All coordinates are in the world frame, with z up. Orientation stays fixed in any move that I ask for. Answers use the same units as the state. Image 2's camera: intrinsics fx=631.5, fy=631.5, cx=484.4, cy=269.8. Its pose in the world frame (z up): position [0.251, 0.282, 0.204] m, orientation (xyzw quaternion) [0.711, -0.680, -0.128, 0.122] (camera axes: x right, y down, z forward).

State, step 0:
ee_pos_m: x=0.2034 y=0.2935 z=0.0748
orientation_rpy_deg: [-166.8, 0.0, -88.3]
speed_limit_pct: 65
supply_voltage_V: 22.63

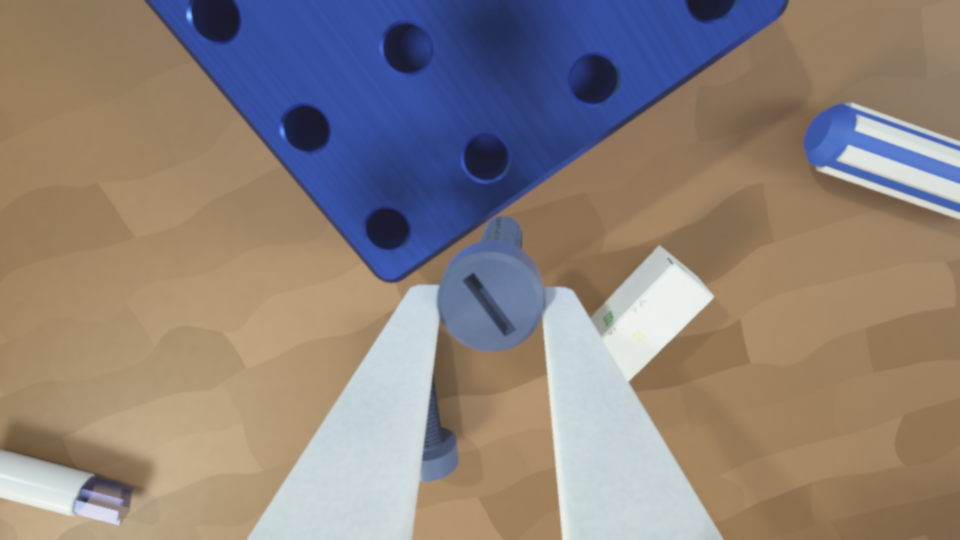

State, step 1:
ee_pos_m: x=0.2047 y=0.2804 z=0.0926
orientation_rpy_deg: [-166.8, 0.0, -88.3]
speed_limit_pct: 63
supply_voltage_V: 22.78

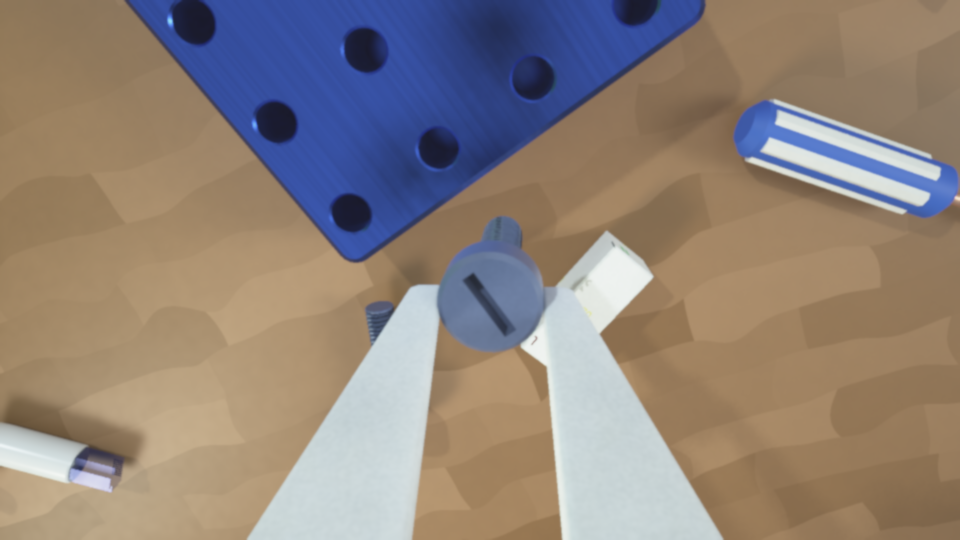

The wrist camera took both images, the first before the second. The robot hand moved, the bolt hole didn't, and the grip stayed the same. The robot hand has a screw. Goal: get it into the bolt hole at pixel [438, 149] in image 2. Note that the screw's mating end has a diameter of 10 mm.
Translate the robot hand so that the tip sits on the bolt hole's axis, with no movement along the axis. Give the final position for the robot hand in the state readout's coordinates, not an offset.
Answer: x=0.2223 y=0.2987 z=0.0926
